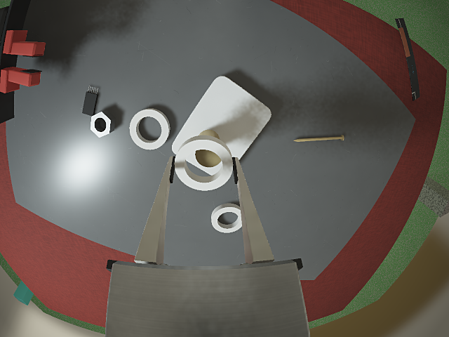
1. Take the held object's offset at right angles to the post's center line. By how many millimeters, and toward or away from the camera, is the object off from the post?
2.9 mm away from the camera.

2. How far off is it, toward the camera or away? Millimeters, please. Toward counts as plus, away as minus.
-2.9 mm

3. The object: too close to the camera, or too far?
Too far

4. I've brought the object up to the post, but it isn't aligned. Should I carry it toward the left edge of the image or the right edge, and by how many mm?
The right edge, 4.2 mm

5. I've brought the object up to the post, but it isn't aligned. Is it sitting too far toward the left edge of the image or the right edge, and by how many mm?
The left edge, 4.2 mm

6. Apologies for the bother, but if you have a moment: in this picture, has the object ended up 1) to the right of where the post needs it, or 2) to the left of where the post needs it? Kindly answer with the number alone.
2

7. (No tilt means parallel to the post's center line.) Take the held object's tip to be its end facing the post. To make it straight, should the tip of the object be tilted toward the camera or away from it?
The tip should be tilted 7° away from the camera.

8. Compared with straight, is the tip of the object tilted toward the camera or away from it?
The tip is tilted 7° toward the camera.

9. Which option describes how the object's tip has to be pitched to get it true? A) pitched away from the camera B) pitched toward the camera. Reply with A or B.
A
